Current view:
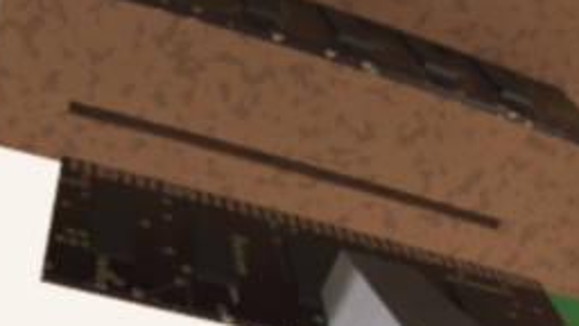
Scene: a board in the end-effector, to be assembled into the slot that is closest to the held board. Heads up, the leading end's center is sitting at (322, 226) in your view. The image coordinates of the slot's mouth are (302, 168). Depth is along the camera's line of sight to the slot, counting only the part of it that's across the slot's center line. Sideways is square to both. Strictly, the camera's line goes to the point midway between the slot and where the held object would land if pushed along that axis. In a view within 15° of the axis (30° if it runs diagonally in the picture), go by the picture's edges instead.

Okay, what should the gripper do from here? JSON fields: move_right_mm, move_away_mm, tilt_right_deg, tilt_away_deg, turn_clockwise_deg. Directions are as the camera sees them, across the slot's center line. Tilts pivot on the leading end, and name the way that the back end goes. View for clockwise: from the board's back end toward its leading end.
{"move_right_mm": 0.1, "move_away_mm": -0.1, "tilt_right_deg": 0, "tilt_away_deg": 0, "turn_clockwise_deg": 0}
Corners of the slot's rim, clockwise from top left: (78, 102), (496, 219), (491, 228), (75, 114)
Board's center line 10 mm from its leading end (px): (334, 260)
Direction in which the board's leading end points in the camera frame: [0.01, -0.51, 0.86]
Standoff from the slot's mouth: 0.0196 m
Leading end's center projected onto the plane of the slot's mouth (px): (302, 169)
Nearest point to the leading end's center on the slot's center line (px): (322, 225)
